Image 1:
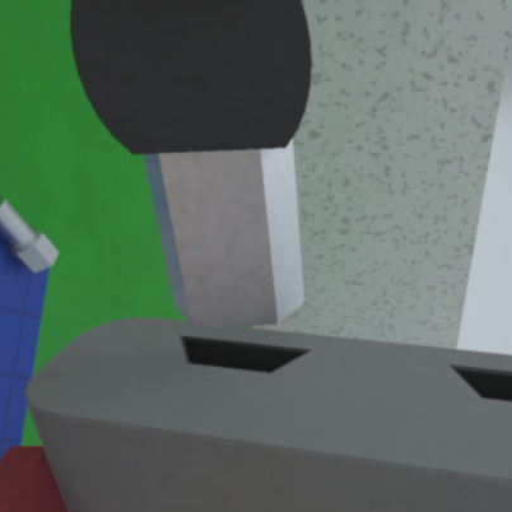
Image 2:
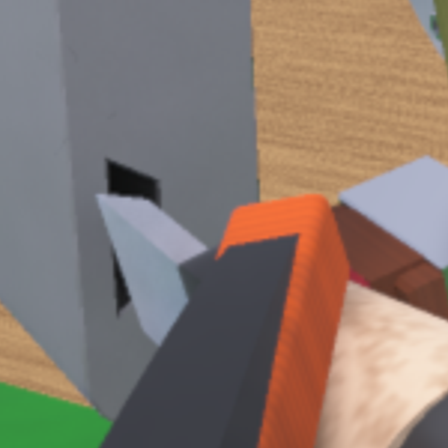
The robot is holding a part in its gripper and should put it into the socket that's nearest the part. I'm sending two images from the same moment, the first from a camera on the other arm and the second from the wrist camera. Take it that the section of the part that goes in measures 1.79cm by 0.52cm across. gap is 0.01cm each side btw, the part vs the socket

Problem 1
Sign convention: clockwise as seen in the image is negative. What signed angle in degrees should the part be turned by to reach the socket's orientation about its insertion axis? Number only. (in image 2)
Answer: -14
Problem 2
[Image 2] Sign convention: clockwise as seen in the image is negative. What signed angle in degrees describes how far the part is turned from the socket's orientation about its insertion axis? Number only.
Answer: 14
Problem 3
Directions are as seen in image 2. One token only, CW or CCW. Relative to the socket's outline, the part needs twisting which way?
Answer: CW
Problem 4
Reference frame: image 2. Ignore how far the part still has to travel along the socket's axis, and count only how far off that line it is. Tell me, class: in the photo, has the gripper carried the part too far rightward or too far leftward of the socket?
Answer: It has carried it too far leftward.
